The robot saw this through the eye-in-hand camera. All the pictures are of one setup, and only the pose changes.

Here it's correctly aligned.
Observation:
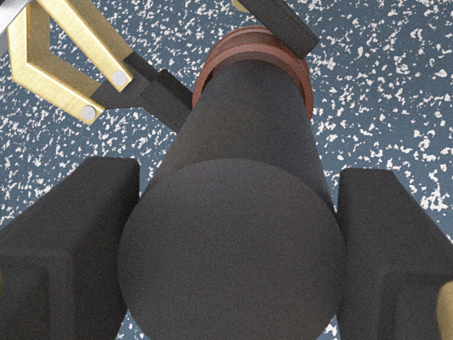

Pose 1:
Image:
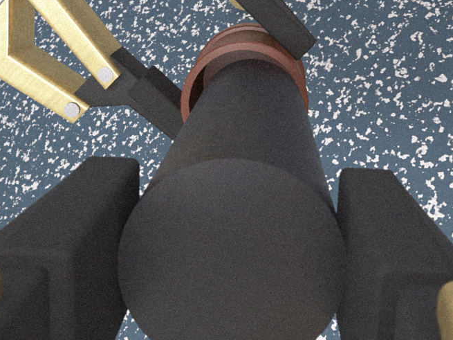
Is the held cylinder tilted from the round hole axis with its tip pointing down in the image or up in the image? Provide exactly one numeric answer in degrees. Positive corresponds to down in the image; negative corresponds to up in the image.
0
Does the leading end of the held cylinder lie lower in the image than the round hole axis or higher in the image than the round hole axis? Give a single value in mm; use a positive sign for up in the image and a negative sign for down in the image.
-1
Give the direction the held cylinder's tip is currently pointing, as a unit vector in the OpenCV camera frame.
[0.00, -0.18, 0.98]

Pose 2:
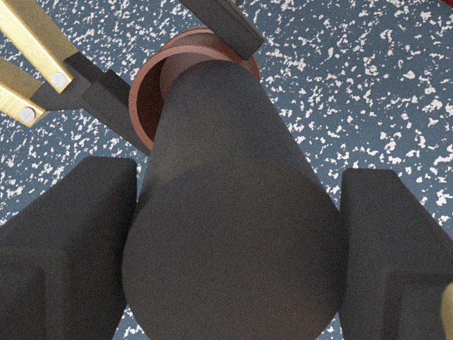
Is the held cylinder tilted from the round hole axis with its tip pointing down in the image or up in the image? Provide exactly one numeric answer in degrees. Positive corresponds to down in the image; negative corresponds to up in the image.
0
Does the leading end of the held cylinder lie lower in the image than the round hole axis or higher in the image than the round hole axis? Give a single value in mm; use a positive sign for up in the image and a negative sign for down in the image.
0
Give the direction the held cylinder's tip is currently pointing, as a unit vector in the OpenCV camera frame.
[-0.12, -0.18, 0.98]

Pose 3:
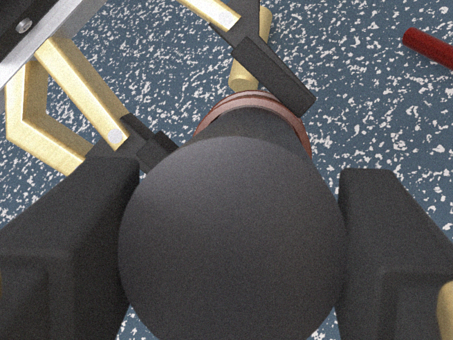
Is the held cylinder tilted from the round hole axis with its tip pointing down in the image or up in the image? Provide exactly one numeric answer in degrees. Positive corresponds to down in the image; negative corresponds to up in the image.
0
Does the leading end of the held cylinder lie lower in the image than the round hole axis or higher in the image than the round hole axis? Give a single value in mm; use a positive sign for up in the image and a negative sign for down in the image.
1
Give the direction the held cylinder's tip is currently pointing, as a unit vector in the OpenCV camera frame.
[-0.01, -0.01, 1.00]

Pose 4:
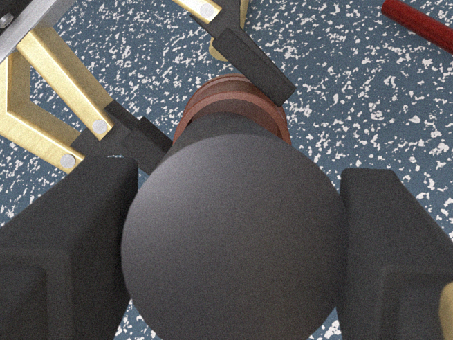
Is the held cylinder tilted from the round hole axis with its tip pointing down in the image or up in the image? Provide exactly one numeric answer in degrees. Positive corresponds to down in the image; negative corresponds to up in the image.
6
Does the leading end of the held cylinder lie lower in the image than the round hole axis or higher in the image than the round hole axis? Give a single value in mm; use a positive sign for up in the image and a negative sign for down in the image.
-1
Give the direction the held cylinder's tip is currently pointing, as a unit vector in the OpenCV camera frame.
[-0.10, 0.00, 1.00]

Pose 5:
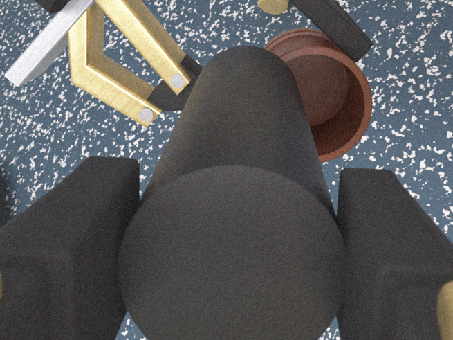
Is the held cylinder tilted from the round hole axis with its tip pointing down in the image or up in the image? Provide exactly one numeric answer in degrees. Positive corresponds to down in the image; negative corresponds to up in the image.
-3
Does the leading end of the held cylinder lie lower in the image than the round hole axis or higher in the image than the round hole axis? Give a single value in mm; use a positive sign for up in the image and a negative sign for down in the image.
5
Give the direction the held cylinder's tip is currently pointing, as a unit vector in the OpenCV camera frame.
[-0.02, -0.23, 0.97]

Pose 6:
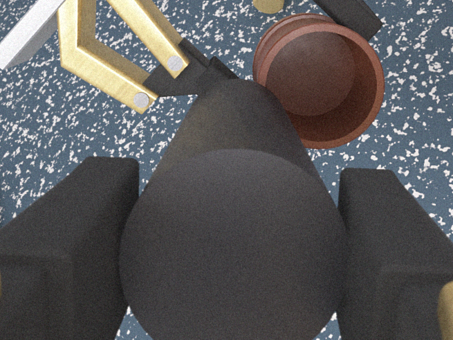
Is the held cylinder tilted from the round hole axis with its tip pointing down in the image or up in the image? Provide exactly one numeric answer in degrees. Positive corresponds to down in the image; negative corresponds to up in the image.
2
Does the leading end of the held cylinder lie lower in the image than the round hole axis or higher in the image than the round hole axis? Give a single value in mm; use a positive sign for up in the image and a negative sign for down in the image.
-12
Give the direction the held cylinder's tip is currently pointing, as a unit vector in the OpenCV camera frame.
[-0.05, -0.11, 0.99]

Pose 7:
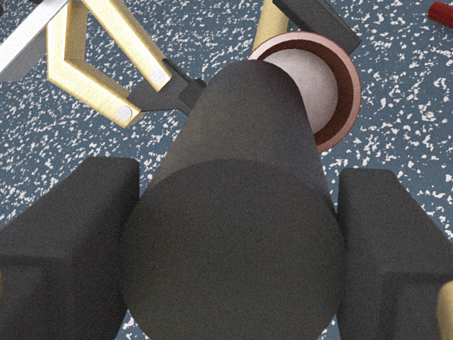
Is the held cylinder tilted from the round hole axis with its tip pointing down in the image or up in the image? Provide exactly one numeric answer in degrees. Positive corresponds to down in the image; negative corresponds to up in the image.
-11
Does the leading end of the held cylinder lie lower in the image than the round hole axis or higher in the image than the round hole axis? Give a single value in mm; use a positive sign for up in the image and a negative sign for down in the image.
-4
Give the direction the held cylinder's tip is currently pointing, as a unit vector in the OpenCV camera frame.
[0.00, -0.18, 0.98]
